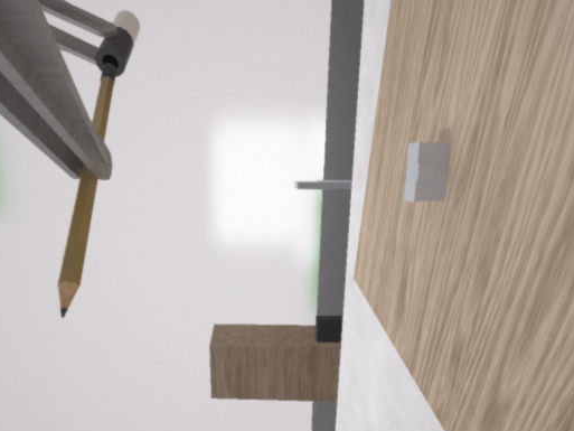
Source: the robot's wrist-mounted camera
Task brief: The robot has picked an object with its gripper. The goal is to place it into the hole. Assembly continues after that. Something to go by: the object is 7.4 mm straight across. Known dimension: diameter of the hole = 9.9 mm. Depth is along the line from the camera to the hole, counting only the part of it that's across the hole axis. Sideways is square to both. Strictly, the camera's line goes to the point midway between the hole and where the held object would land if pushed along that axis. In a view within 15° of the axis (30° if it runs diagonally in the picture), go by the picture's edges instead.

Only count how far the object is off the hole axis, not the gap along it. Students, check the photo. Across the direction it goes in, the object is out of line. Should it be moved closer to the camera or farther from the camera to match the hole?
Farther
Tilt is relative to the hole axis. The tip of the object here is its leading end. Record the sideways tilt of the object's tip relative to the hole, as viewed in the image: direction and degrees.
Left, 6°
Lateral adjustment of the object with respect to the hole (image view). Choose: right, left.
Left
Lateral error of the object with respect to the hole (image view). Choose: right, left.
Right
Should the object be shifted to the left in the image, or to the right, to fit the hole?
It should be shifted to the left.
